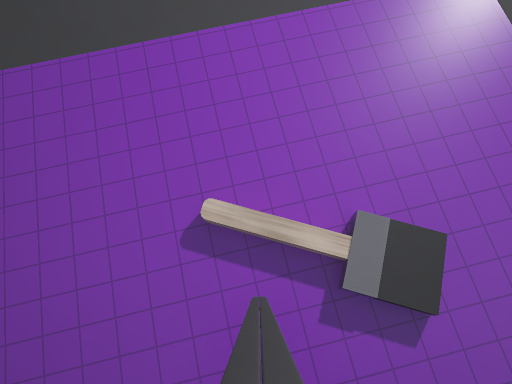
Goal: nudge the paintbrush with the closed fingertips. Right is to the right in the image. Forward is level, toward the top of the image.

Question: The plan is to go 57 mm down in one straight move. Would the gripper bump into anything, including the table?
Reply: No.
